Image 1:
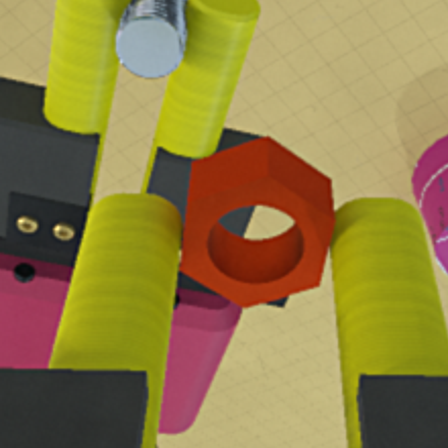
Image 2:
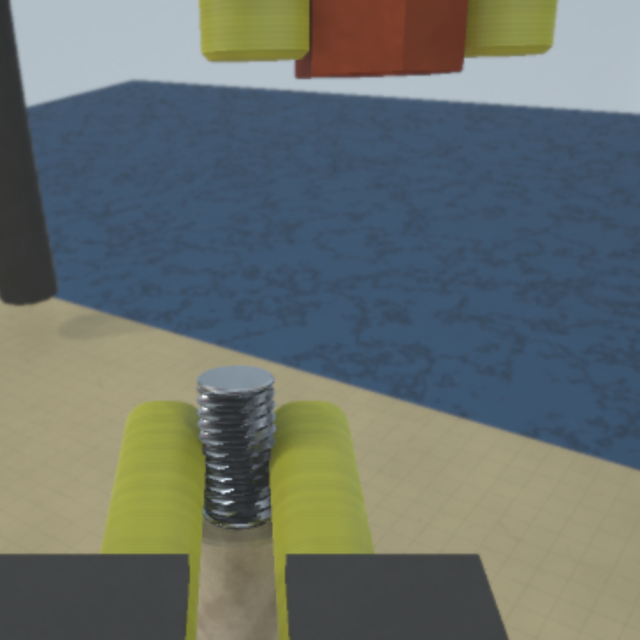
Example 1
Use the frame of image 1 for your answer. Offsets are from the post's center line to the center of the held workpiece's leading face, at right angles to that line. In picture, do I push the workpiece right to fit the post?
No
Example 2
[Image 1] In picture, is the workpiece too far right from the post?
Yes
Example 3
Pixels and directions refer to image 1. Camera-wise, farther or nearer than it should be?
Farther
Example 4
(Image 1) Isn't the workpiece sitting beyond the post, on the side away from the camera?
Yes
